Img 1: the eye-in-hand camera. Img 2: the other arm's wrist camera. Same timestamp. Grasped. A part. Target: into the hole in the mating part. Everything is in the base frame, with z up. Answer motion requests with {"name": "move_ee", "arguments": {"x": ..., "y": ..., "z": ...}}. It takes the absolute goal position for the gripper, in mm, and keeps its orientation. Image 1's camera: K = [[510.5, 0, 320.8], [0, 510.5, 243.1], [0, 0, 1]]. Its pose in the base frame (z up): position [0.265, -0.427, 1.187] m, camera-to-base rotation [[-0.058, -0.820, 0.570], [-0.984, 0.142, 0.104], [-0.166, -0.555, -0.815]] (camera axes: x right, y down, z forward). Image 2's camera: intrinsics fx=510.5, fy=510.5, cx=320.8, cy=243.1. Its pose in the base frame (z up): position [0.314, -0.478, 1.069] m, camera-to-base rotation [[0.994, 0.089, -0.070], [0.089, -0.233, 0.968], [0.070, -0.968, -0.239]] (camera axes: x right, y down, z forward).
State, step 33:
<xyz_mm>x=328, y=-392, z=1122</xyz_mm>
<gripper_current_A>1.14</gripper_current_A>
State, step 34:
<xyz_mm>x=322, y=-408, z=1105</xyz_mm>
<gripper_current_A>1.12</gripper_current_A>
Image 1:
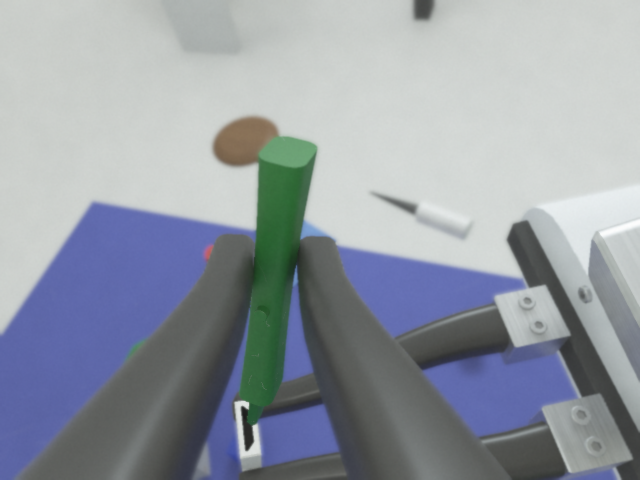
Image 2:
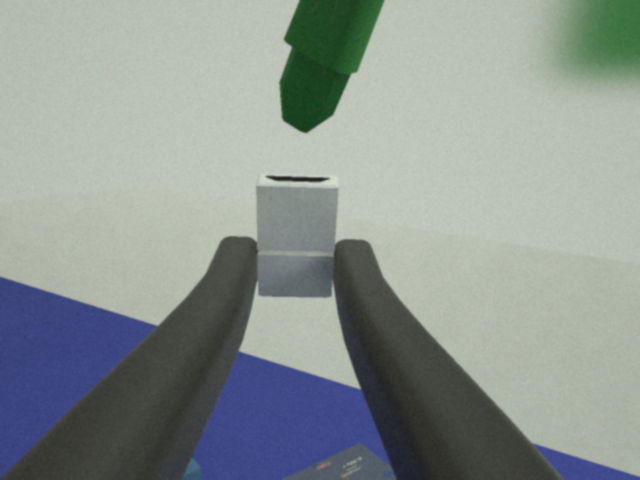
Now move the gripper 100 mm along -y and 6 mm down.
{"name": "move_ee", "arguments": {"x": 322, "y": -508, "z": 1099}}
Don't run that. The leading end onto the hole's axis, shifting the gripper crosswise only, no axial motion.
{"name": "move_ee", "arguments": {"x": 323, "y": -405, "z": 1106}}
